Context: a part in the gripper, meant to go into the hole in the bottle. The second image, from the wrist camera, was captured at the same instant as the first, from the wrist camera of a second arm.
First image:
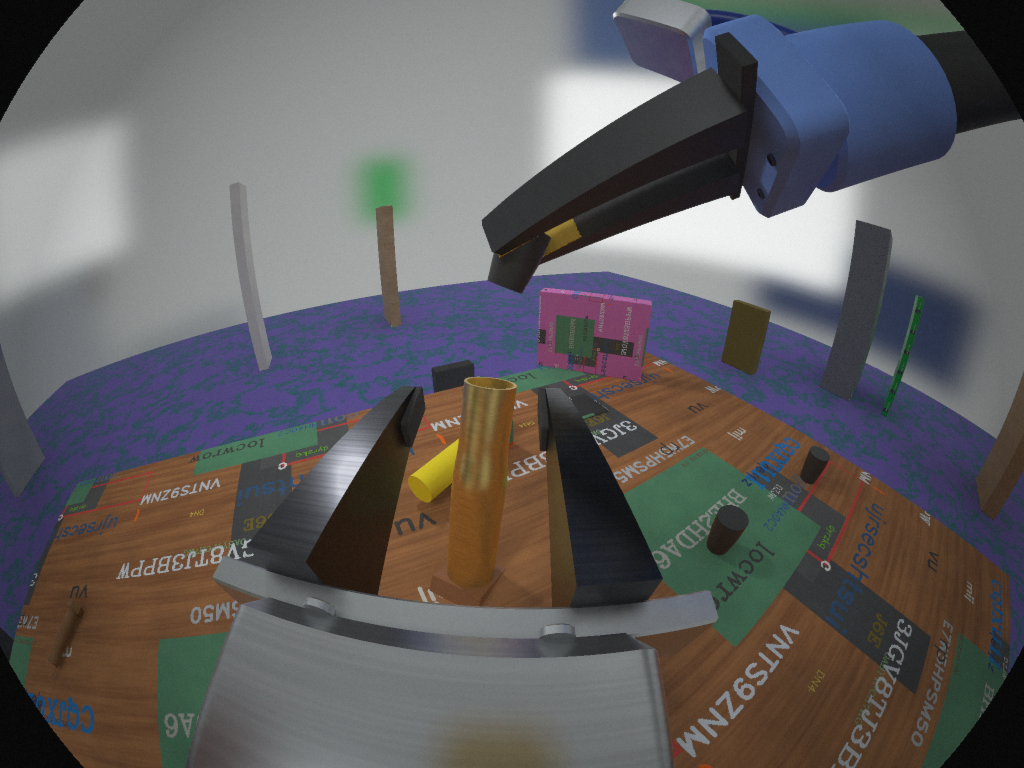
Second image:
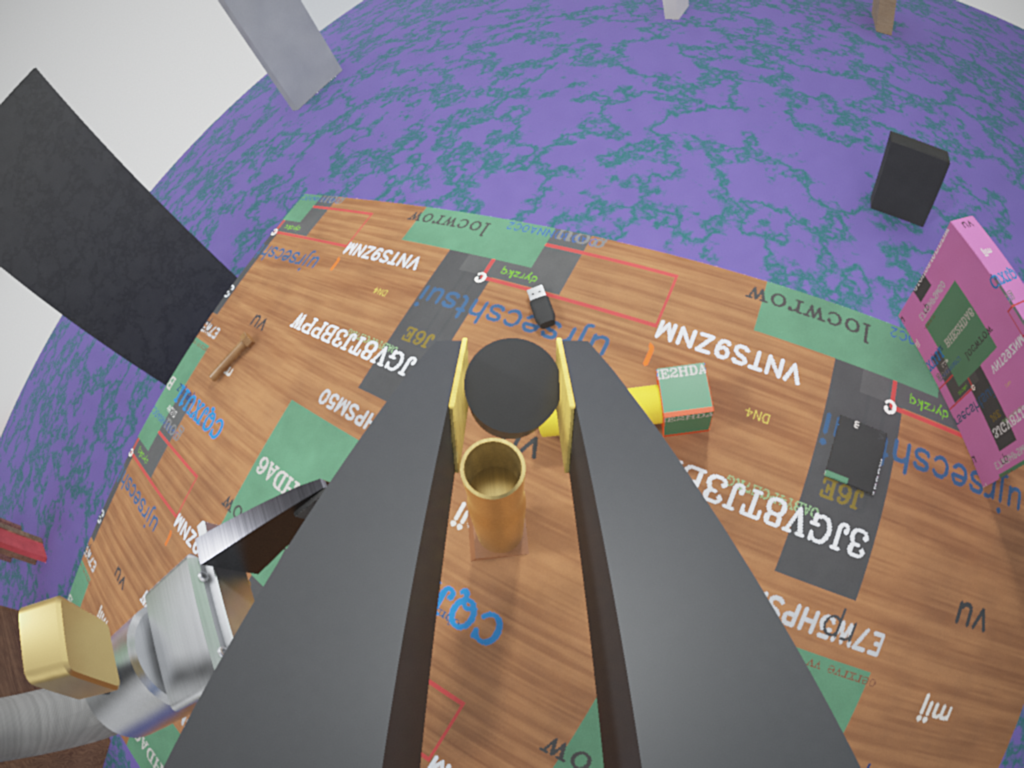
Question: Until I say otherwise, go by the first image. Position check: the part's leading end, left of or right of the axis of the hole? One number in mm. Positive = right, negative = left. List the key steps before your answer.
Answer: Leading end at [504, 286], hole at [490, 382]
Gap along the axis ≈ 44.7 mm
Pushed straight in, it lands at [493, 380]
Its miss has a component of 2.1 px right
Scale that way ≈ 2.12 px/mm
Offset = 2.1 / 2.12 = 1.0 mm
=> 1.0
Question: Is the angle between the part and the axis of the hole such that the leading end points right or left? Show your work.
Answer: Leading end at [504, 286]
20 mm back along its center line: [520, 247]
If it were straight, that would be at [510, 245]
The difference has a component of 10.6 px right
At about 2.16 px/mm, that's 10.6 / 2.16 = 4.9 mm
Its rear end leans asin(4.9 / 20) = 14° that way, so its leading end points left
=> Left
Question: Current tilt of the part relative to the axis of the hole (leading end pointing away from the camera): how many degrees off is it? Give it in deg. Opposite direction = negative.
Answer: 5
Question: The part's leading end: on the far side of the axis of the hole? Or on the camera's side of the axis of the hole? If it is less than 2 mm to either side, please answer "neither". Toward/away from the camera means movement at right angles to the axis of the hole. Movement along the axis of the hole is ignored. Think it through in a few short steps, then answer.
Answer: The first image: leading end at [504, 286], hole at [490, 382]
The second image: leading end at [507, 409], hole at [492, 468]
Let g be the gap along the axis, d the offset away from the first image's camera, and s the offset to the right in the first image
s ≈ 1.0 mm
In the first image it looks 45.0 mm out along the axis: 0.98 g + 0.22 d = 45.0
In the second image it looks 6.1 mm across the axis (right is positive): 0.9 d + 0.43 s = 6.1
Solving: g = 44.5 mm, d = 6.3 mm
=> Far side
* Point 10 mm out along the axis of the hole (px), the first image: [493, 361]
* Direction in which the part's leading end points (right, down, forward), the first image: [-0.37, 0.89, 0.27]
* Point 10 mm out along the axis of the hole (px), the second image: [491, 458]
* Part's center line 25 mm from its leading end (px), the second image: [512, 388]
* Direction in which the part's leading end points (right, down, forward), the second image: [-0.06, 0.25, 0.97]
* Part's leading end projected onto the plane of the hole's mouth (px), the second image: [508, 461]
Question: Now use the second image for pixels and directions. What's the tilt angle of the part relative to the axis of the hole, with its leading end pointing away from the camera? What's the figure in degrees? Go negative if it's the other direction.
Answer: 15
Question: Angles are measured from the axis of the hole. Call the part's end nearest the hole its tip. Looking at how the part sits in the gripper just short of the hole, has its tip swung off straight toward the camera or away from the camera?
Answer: Its tip has swung 15° away from the camera.
